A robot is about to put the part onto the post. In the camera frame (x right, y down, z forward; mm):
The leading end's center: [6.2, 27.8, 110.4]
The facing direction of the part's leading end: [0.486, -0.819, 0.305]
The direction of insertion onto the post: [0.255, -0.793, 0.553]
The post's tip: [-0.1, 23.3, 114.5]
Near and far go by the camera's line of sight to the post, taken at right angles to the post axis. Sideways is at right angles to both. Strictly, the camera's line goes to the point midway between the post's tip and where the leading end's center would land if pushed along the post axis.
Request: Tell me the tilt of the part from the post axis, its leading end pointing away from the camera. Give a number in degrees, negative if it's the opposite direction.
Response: -14

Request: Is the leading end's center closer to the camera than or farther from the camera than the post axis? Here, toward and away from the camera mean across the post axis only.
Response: closer

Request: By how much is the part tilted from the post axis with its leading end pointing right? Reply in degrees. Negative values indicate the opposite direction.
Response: 14

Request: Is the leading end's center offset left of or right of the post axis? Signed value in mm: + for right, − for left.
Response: 7.5
